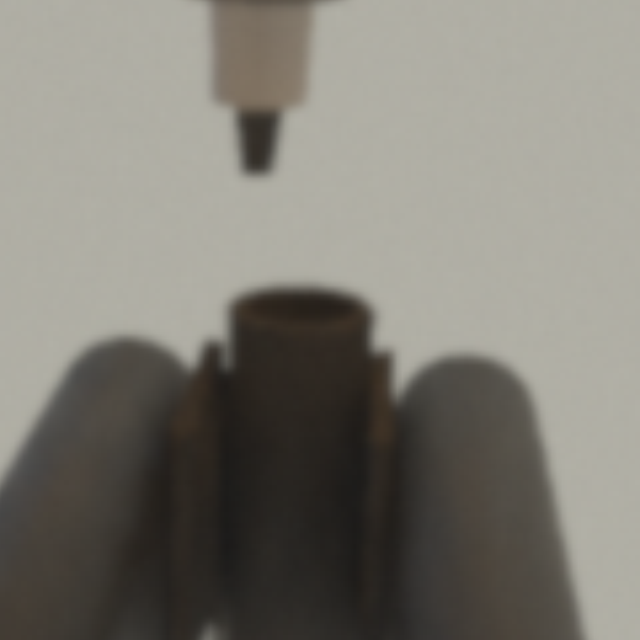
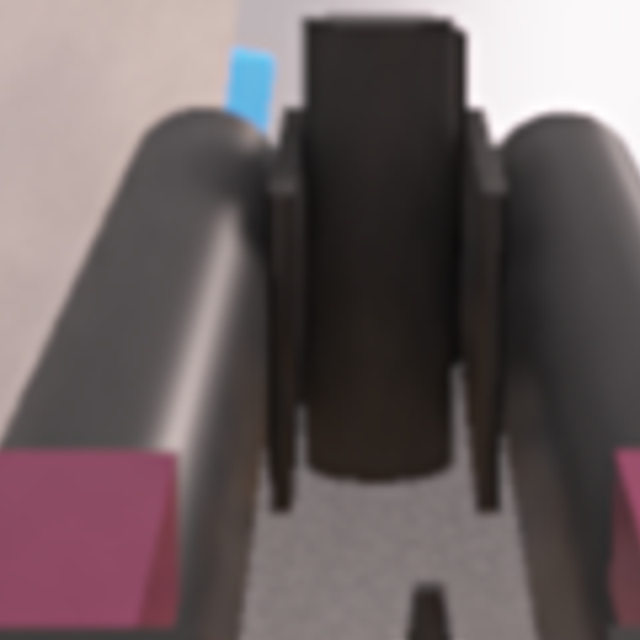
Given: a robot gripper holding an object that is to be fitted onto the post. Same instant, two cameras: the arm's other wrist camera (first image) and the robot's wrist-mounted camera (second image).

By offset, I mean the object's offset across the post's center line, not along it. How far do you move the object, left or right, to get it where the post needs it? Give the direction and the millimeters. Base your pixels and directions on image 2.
4.0 mm right
